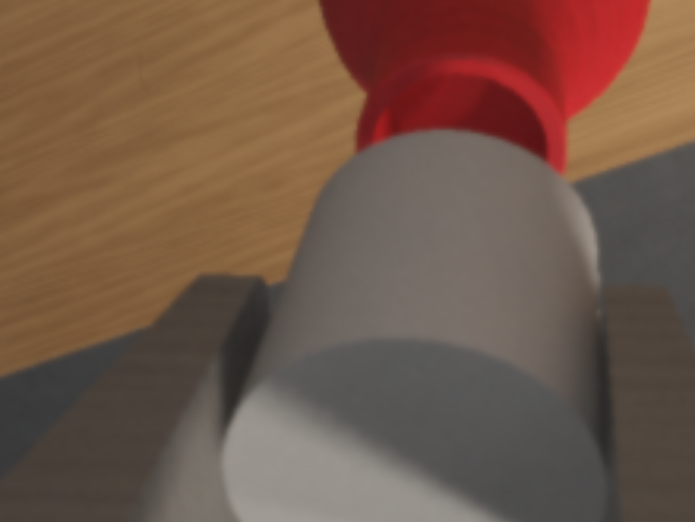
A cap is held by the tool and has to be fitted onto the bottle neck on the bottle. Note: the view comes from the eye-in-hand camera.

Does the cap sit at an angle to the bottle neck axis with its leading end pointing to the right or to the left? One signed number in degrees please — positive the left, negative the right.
-1
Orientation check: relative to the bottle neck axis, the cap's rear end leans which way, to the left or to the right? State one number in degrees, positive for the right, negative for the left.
-1
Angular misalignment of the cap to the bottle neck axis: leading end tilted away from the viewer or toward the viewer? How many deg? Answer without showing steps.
toward, 4°
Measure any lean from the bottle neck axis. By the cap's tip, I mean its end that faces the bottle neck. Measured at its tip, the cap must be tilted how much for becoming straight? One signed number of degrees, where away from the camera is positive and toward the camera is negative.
+4°
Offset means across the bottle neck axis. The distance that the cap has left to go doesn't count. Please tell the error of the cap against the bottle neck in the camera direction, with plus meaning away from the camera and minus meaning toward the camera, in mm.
+0.8 mm
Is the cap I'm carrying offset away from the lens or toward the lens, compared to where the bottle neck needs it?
It's offset away from the lens.
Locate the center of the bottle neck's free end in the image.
(460, 151)
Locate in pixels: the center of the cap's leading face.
(451, 248)
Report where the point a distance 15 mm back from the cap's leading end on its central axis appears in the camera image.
(424, 420)
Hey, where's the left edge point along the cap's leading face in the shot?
(308, 228)
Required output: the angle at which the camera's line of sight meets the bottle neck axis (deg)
37°
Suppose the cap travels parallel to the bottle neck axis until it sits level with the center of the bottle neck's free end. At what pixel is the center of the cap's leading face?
(463, 159)
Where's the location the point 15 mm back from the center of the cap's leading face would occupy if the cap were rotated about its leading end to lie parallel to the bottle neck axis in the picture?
(430, 410)
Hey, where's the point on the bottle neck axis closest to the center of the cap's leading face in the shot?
(448, 240)
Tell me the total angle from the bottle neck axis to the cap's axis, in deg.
4°
